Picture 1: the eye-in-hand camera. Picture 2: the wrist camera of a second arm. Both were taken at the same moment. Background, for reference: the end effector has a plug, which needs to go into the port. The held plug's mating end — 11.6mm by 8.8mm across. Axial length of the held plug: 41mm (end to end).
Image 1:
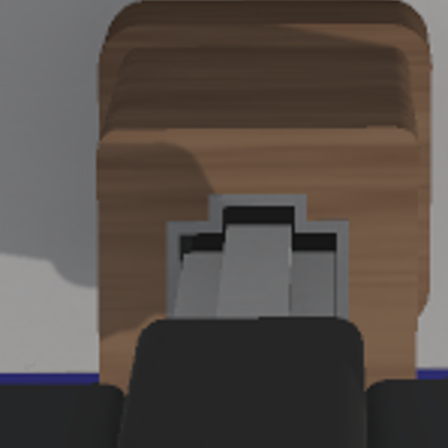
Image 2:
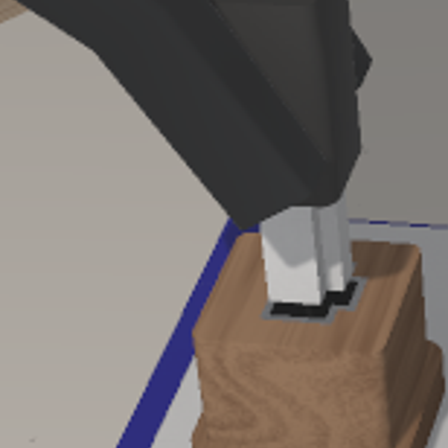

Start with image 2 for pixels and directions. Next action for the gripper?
It's lined up and straight, so guide it straight in.
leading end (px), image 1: [259, 290]
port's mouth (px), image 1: [258, 276]
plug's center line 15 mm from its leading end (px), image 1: [250, 409]
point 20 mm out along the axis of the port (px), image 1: [246, 435]
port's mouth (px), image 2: [308, 290]
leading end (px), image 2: [306, 279]
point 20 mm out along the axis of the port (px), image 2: [294, 150]
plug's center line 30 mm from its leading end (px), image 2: [282, 62]
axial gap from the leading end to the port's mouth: 1.8 mm
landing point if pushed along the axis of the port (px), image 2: [307, 291]
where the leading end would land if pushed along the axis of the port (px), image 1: [260, 278]

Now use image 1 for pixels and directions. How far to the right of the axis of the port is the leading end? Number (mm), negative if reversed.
0.2
